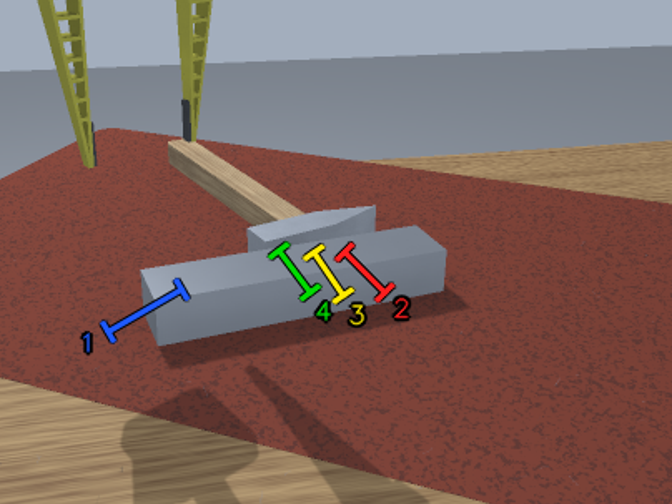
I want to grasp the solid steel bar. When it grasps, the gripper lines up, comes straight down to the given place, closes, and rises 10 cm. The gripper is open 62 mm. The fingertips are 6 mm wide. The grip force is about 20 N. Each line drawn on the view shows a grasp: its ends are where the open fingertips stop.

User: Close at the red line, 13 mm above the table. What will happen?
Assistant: It swings in the fingers, since they grip too far from its center of mass.
